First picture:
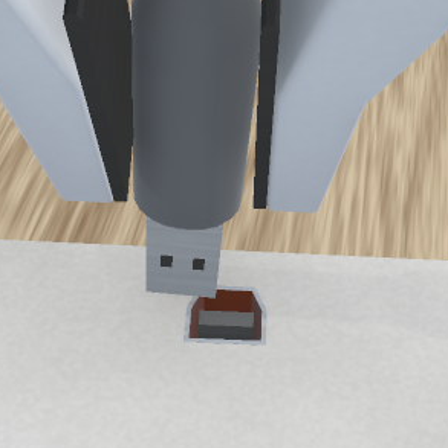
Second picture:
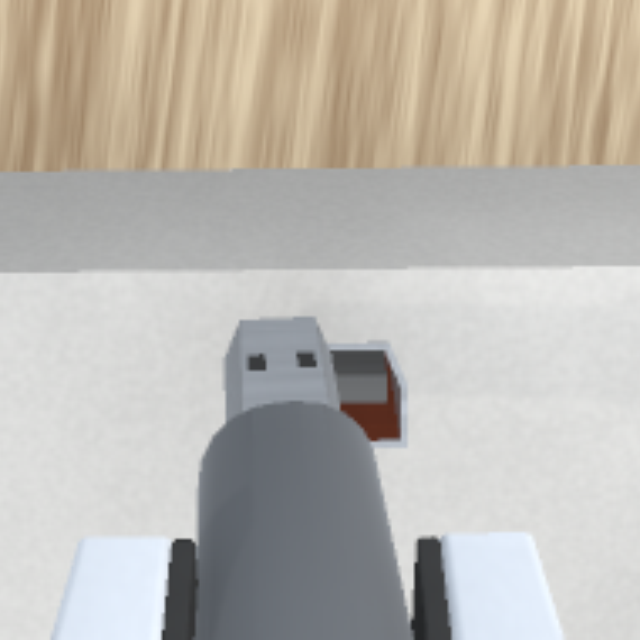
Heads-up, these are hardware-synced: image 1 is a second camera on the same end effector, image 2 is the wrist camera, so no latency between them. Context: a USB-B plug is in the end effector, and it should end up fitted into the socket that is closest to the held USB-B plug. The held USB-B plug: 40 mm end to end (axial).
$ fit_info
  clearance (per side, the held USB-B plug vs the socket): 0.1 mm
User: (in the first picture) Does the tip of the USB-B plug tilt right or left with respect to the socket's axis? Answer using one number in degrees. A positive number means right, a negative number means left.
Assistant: -4

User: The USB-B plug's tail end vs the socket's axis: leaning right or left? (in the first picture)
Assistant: right

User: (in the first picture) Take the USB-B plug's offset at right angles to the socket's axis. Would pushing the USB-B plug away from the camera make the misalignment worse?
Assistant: Yes

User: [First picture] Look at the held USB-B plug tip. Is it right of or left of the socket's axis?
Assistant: left

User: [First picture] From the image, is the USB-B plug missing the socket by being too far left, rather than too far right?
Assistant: Yes
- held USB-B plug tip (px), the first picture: (183, 273)
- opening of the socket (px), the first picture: (226, 314)
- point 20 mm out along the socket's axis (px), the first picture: (227, 185)
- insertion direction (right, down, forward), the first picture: [-0.06, 0.61, 0.79]
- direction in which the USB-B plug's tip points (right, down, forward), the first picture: [-0.13, 0.61, 0.78]
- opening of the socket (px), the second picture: (347, 395)
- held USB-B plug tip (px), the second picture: (277, 362)
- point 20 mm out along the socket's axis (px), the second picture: (362, 607)
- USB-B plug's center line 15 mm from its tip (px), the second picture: (290, 505)
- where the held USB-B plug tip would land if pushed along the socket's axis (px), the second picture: (278, 345)
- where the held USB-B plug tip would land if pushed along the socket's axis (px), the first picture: (183, 285)
